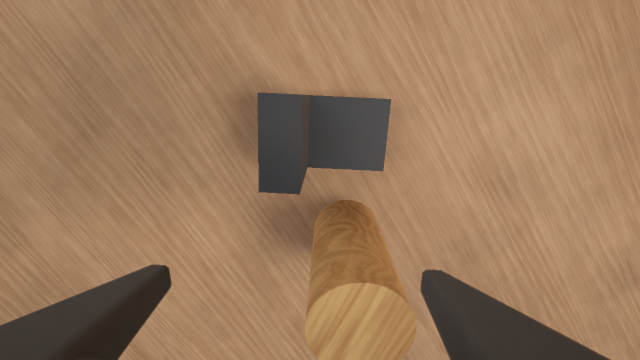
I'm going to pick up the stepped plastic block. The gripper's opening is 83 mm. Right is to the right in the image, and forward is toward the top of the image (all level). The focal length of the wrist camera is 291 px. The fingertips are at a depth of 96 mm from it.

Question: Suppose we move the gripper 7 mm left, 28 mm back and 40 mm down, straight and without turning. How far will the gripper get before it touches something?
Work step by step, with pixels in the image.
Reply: Path of the gripper's tip: (294, 278) to (290, 278)
Height above the table: 127 mm to 87 mm
After 31 mm, a finger hits the wooden cylinder at (390, 290).
Answer: About 31 mm
